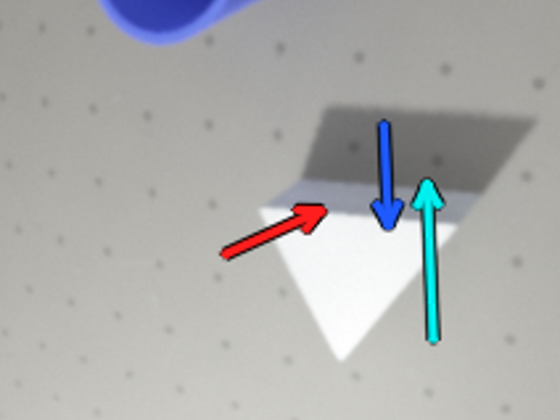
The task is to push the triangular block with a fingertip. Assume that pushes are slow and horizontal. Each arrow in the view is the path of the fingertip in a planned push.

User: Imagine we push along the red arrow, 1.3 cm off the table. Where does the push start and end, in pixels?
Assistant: From (225, 253) to (320, 210)

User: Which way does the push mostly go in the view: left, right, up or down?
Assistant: right

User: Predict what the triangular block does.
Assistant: It slides, and turns clockwise by about 25° (seen from above).
